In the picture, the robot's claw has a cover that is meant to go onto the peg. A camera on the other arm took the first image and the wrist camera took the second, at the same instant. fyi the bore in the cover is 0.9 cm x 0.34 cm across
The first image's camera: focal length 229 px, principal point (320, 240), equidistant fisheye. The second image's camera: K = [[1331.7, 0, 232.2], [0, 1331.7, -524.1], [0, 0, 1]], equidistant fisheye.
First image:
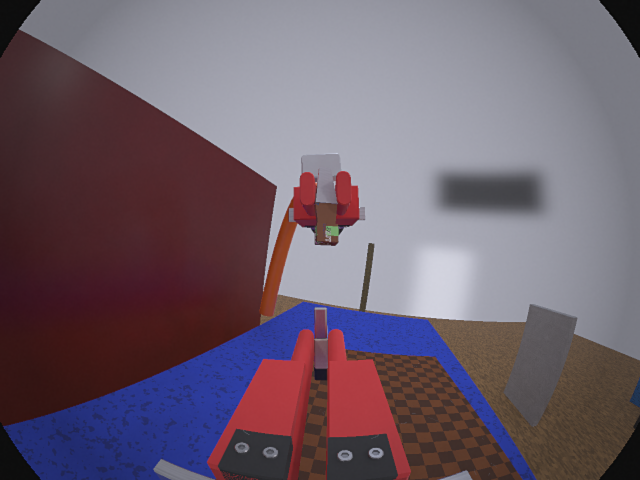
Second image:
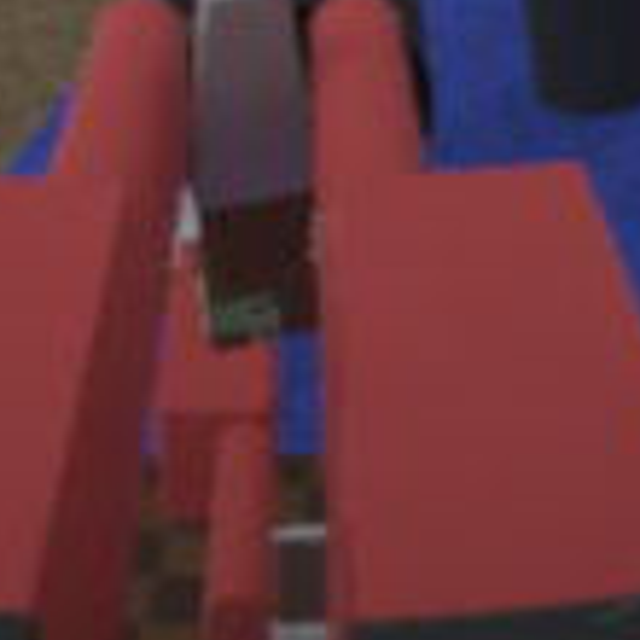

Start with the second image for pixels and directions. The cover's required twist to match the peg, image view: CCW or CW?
CW
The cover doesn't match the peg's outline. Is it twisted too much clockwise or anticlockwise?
anticlockwise
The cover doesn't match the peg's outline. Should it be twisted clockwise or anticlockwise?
clockwise
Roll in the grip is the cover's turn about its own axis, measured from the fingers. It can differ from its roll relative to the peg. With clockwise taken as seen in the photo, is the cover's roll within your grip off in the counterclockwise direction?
Yes
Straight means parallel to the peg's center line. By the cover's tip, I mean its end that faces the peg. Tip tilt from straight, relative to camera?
15° away from the camera.
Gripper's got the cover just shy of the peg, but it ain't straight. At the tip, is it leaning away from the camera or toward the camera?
Away
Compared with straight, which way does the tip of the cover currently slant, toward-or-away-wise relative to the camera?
Away from the camera
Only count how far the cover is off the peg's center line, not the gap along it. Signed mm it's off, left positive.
5 mm
